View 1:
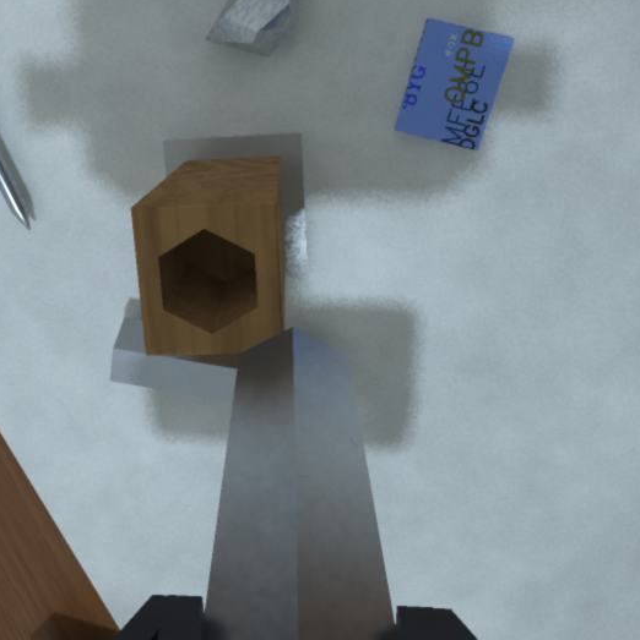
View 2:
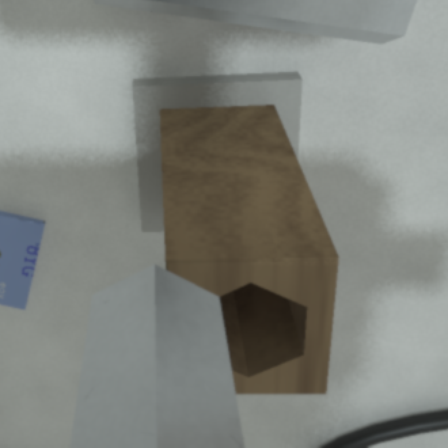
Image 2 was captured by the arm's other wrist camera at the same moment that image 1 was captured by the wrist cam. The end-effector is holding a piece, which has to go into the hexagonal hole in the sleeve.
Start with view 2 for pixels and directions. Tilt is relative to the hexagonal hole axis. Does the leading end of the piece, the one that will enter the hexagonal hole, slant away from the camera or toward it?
away
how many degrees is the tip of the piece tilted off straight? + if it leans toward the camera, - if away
-7°
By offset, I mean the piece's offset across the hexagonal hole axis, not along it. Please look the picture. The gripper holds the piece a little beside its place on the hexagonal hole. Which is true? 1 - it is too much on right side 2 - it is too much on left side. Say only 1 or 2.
2
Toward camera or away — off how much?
14.4 mm toward the camera.
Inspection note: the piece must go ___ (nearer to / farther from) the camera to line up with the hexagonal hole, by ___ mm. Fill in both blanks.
Farther from, 14.4 mm
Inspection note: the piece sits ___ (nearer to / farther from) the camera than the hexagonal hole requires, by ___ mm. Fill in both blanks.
Nearer to, 14.4 mm
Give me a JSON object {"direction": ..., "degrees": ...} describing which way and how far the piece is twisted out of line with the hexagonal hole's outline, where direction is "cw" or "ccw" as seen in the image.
{"direction": "cw", "degrees": 2}
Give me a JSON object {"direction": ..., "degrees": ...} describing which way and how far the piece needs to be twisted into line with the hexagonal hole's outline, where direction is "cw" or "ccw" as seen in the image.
{"direction": "ccw", "degrees": 2}
